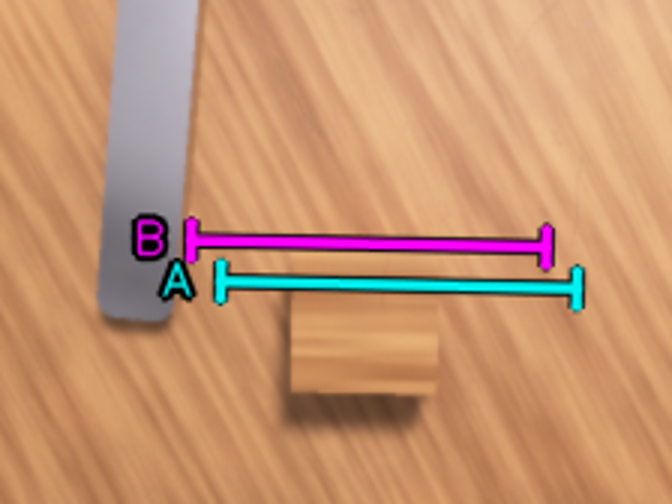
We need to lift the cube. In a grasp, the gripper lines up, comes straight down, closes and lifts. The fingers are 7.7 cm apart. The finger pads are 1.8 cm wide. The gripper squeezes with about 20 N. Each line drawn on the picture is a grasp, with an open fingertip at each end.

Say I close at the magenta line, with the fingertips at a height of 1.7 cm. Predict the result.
It's held firmly, and lifts cleanly.
